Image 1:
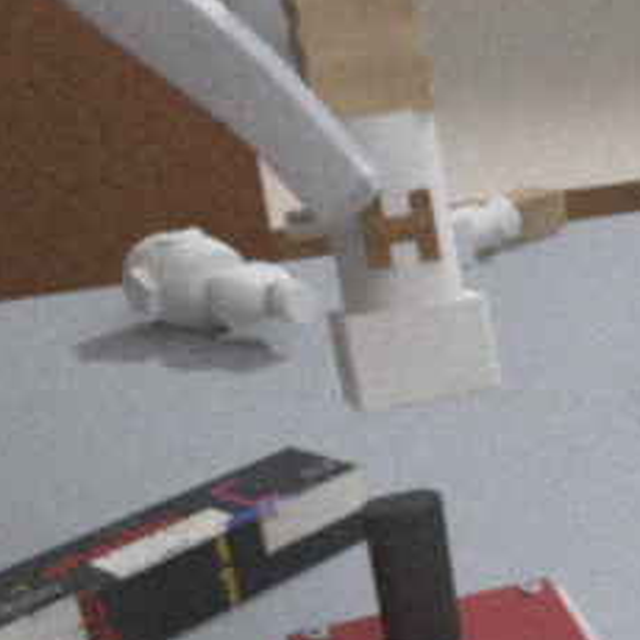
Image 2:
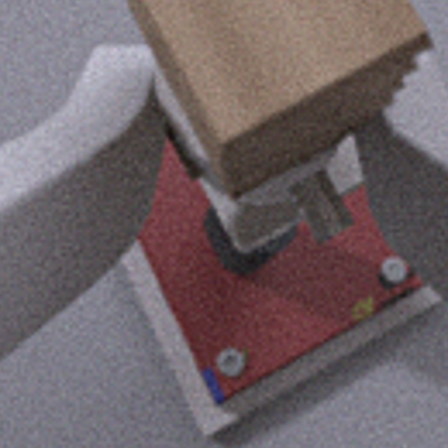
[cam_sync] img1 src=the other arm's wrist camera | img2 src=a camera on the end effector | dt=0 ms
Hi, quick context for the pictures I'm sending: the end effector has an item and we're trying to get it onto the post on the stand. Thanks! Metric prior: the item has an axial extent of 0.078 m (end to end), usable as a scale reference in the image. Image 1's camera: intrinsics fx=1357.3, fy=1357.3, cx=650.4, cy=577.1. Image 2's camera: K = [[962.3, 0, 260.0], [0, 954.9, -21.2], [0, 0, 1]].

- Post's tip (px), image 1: (401, 502)
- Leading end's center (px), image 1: (420, 393)
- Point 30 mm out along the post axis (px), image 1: (376, 348)
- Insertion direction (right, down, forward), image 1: [0.06, 0.88, 0.46]
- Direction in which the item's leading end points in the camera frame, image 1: [0.13, 0.94, 0.31]
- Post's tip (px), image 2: (259, 207)
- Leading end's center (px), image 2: (259, 141)
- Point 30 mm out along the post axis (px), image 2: (292, 167)
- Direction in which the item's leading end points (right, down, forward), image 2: [0.00, 0.32, 0.95]
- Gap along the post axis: 2.05 cm
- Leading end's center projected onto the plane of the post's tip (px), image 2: (241, 171)
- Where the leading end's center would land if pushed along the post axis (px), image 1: (436, 495)

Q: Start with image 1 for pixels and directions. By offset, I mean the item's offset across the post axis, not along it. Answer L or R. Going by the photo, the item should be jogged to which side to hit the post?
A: L

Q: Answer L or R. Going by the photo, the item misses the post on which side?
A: R

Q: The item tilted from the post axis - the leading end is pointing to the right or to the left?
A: Right

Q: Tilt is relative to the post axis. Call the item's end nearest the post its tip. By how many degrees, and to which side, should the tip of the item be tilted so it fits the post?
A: 2° to the left

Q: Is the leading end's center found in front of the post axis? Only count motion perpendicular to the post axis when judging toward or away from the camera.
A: No

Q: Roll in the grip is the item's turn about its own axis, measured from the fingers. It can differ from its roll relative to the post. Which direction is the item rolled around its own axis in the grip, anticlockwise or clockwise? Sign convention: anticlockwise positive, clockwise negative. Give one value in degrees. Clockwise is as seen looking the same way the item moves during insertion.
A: 29

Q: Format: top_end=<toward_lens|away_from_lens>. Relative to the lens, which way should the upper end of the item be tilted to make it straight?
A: top_end=toward_lens

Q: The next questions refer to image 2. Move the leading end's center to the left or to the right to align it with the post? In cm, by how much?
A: Right, 0.31 cm

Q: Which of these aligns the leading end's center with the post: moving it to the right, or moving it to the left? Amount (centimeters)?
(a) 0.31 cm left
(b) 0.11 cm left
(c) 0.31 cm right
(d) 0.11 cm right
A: c

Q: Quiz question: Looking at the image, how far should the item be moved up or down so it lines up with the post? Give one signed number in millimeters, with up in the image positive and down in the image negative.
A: -5.8 mm
